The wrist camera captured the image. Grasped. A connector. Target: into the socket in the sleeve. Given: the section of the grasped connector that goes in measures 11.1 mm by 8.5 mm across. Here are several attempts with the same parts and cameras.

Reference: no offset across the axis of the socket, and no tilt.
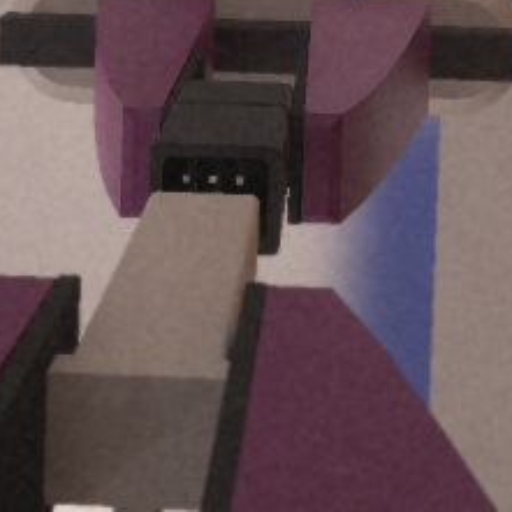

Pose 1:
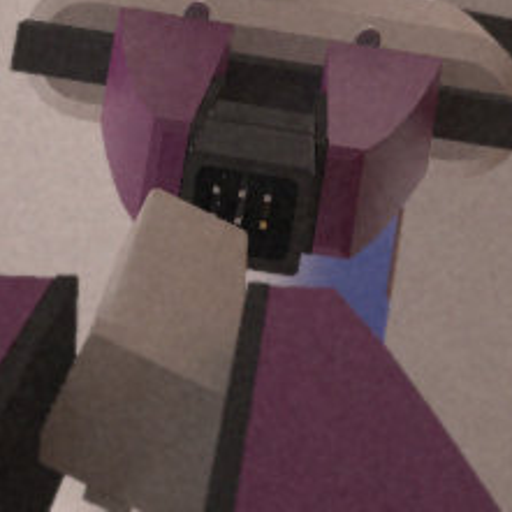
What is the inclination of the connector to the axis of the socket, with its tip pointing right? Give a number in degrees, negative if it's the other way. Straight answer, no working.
-4
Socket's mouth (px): (242, 213)

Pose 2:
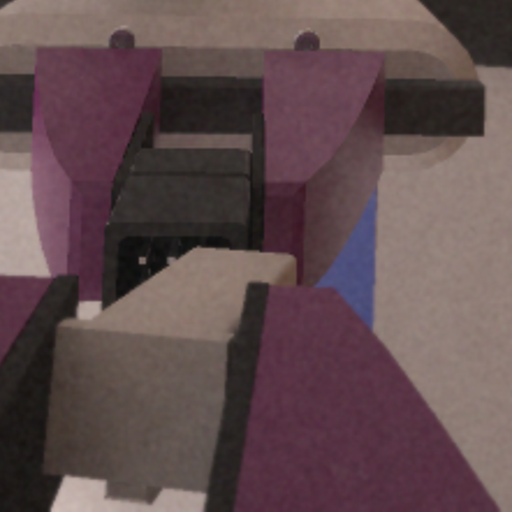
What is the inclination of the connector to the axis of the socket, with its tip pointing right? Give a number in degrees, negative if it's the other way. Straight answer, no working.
14
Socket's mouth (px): (173, 282)

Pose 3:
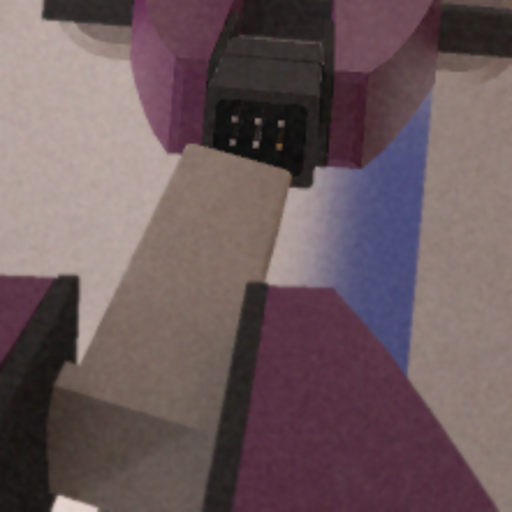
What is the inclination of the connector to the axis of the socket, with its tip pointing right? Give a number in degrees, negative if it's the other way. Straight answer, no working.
3
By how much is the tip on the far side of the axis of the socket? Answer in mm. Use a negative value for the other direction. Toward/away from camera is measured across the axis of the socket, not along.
-3.6
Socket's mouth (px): (259, 137)

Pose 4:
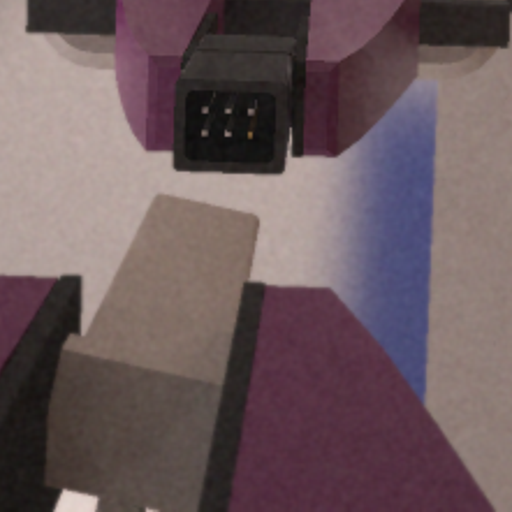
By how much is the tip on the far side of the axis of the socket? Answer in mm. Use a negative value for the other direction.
2.7
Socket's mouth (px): (229, 126)

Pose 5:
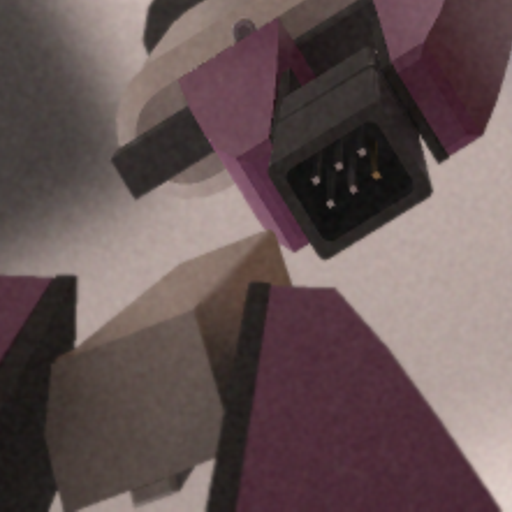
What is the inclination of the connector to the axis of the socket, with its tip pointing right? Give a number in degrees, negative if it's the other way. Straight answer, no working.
9
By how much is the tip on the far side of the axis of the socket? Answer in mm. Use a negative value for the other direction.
8.6
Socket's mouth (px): (350, 181)

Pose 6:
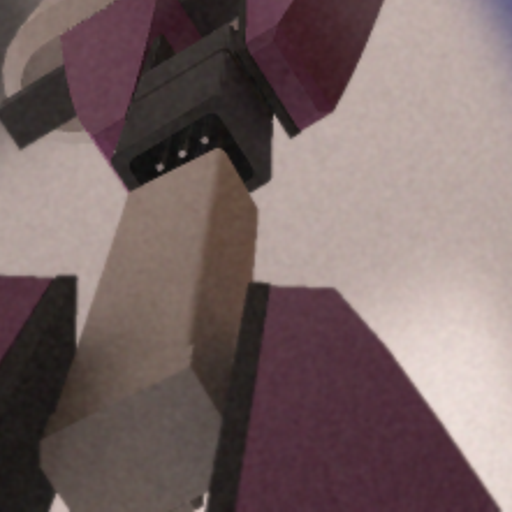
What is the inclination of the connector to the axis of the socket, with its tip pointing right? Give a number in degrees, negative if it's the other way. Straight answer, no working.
1
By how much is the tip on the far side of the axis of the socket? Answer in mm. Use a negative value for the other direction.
-2.1
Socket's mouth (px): (191, 168)
